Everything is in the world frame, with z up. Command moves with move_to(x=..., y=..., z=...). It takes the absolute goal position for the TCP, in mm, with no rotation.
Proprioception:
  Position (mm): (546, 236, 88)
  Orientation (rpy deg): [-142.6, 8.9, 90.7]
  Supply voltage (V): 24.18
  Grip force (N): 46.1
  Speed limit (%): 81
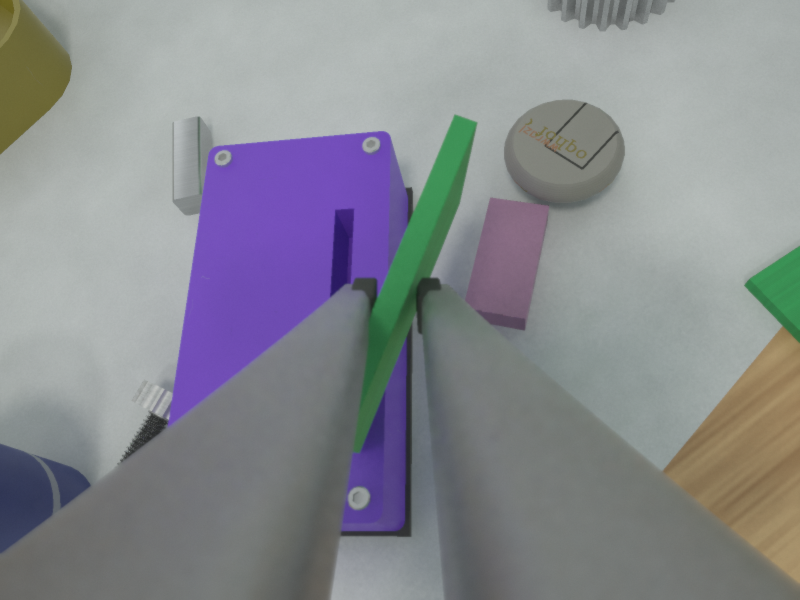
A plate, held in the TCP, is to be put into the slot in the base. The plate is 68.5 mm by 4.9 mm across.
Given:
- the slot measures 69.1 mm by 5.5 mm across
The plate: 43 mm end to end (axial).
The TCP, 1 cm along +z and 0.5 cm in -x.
move_to(x=541, y=236, z=98)

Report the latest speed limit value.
81%
